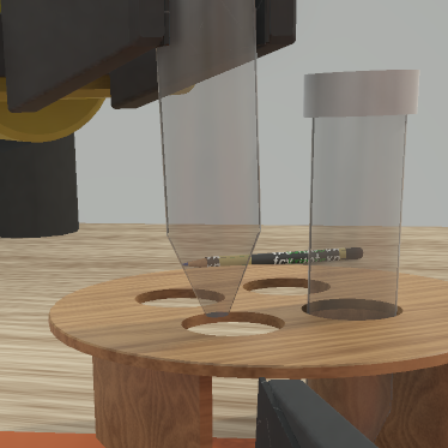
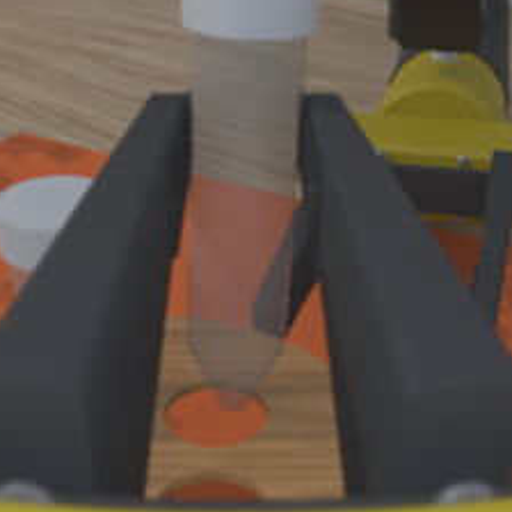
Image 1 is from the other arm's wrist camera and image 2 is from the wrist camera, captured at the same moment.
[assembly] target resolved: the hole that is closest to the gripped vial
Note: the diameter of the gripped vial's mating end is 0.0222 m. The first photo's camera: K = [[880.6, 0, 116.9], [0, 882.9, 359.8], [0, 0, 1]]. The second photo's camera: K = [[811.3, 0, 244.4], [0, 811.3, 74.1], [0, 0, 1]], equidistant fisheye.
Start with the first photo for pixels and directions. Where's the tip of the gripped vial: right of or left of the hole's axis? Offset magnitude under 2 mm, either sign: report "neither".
Left
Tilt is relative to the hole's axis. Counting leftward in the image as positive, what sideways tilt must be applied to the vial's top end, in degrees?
-2°
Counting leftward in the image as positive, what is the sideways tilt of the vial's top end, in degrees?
2°
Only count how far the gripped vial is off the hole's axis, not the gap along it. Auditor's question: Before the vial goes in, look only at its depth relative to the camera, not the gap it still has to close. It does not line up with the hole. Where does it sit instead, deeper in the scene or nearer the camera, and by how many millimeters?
Nearer the camera, 1.8 mm
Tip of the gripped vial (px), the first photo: (217, 314)
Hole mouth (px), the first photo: (232, 323)
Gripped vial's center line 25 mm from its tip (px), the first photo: (212, 210)
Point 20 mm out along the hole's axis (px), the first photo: (232, 241)
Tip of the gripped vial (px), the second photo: (232, 404)
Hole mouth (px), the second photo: (215, 412)
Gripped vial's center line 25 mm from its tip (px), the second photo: (236, 321)
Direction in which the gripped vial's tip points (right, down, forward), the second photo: [-0.04, 0.96, 0.29]
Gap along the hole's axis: 2.6 mm
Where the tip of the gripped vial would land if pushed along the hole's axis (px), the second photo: (232, 412)
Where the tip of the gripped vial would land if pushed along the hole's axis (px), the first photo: (217, 324)
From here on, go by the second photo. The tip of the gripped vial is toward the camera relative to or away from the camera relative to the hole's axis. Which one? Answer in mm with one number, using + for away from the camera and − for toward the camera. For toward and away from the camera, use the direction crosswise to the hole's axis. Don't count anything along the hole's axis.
-0.2
